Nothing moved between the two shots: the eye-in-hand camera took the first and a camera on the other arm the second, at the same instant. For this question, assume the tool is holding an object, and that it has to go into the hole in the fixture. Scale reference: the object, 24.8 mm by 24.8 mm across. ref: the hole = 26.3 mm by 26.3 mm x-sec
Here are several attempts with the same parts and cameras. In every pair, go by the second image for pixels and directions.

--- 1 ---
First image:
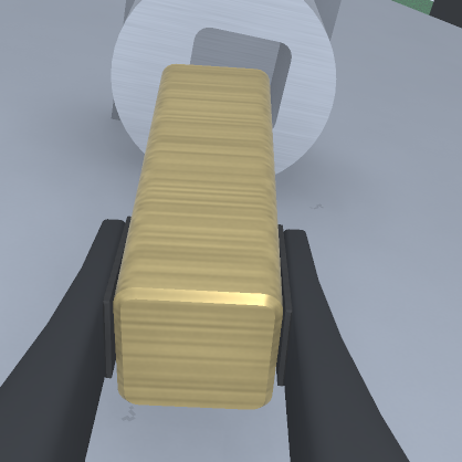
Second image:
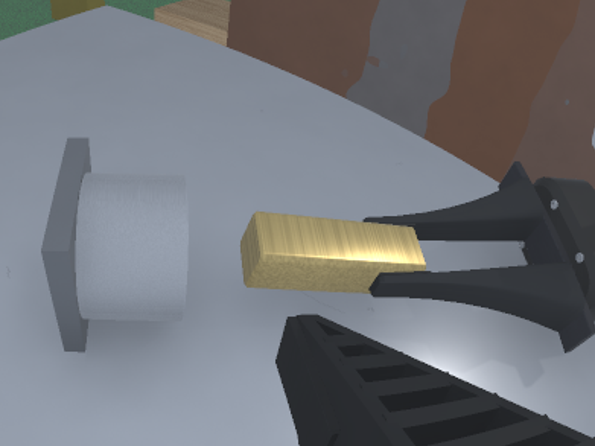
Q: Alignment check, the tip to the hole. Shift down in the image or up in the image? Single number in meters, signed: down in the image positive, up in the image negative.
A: -0.0035

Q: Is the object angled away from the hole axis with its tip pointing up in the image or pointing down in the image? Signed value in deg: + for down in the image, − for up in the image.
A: -4

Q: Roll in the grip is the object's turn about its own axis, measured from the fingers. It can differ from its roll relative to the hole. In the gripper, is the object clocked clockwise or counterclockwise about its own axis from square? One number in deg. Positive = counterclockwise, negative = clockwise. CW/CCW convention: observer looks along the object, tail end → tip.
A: 0

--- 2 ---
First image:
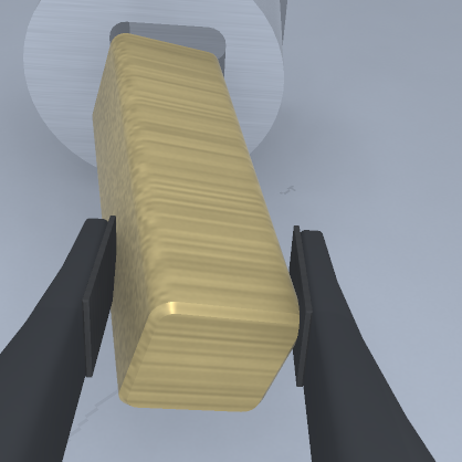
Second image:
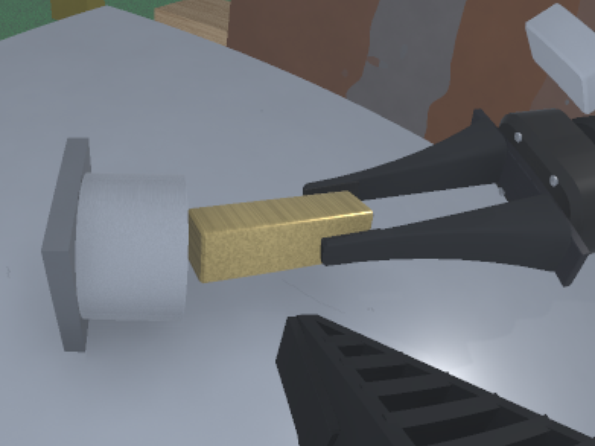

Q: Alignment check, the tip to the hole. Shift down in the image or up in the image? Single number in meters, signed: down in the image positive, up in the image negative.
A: -0.0023

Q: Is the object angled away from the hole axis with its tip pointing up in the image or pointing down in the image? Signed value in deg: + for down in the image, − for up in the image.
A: 8

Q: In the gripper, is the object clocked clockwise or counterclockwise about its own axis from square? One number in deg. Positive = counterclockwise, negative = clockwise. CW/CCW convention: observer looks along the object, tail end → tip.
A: -16

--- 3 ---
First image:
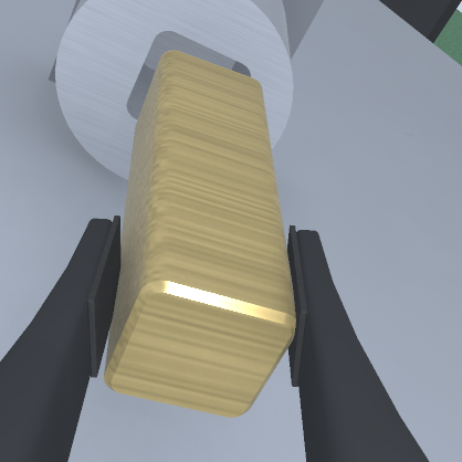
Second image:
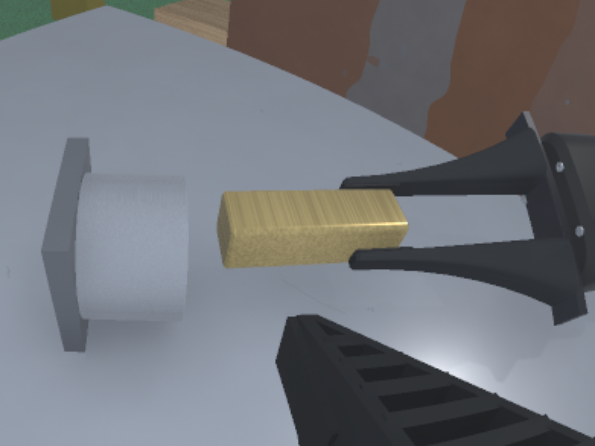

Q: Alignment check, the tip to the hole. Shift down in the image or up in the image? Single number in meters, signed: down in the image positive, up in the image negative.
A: 0.0045

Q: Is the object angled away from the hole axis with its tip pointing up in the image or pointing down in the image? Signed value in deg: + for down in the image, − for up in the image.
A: 2

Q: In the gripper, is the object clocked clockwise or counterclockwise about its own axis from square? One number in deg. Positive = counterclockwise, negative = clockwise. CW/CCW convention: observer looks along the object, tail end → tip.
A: -19
